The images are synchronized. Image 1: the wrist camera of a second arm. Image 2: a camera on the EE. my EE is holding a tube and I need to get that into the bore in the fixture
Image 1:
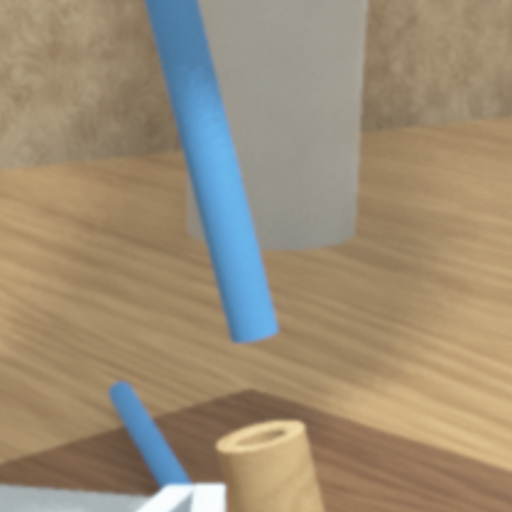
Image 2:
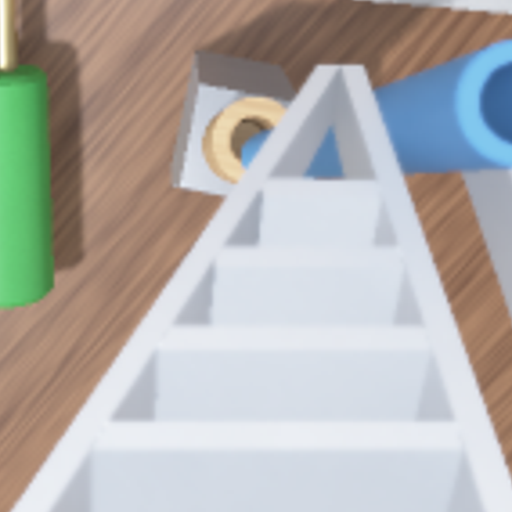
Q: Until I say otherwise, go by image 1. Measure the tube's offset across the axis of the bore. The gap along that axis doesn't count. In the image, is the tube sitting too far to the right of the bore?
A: Yes
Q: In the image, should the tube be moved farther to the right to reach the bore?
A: No
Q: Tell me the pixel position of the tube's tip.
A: [254, 335]
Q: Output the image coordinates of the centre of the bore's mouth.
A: [260, 436]
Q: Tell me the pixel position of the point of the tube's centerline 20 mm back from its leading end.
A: [217, 184]
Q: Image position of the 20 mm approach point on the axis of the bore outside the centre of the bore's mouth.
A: [224, 292]
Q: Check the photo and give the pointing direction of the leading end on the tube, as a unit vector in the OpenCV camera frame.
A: [0.22, 0.92, 0.33]
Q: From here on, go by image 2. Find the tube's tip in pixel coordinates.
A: [265, 157]
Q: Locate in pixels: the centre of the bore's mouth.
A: [255, 140]
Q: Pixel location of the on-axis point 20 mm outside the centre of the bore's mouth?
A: [275, 135]
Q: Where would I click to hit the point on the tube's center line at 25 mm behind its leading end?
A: [296, 150]
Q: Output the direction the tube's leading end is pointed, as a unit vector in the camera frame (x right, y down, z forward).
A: [0.00, 0.07, 1.00]
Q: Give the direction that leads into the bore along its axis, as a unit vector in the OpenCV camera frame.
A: [0.01, 0.06, 1.00]
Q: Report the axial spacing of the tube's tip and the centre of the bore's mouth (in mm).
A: 13.7
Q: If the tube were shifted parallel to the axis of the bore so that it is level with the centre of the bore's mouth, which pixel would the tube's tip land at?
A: [253, 159]
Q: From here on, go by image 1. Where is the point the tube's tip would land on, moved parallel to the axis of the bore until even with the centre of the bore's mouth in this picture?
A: [278, 433]
